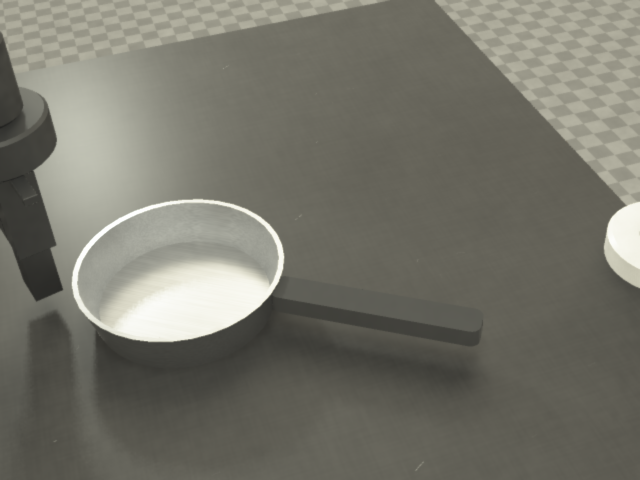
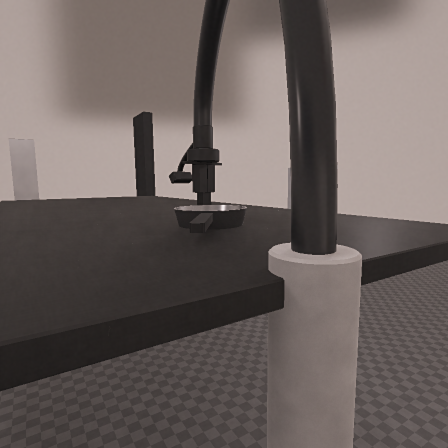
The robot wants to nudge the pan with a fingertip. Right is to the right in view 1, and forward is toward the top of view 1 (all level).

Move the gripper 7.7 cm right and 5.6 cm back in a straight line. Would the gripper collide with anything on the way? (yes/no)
yes
